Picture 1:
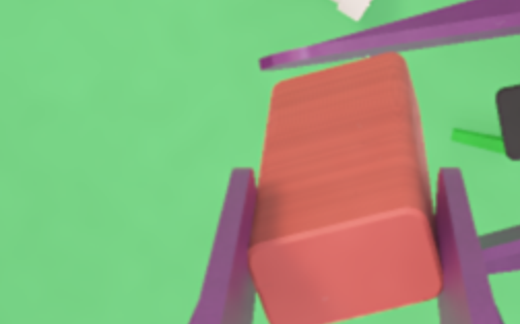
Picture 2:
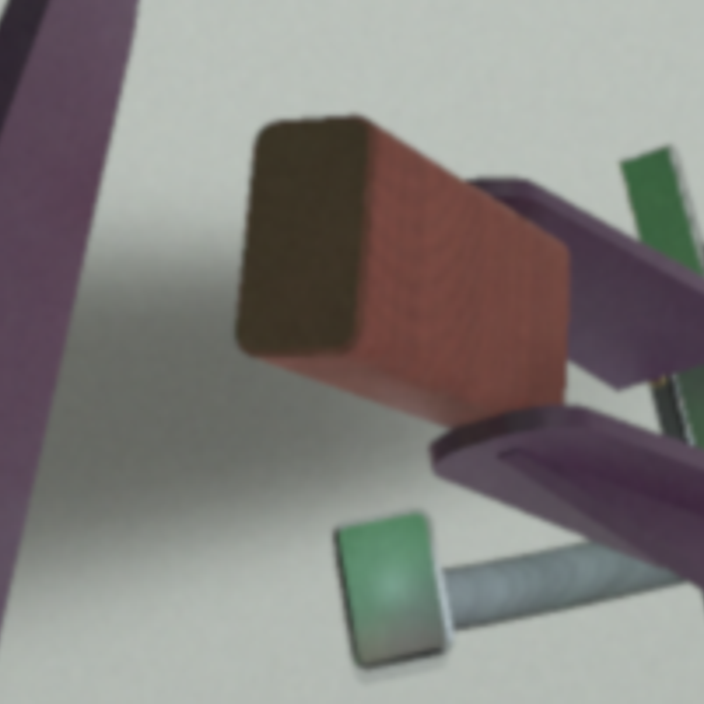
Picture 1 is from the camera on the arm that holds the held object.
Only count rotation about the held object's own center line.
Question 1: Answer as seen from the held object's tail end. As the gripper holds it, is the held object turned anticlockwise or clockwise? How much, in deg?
16° anticlockwise
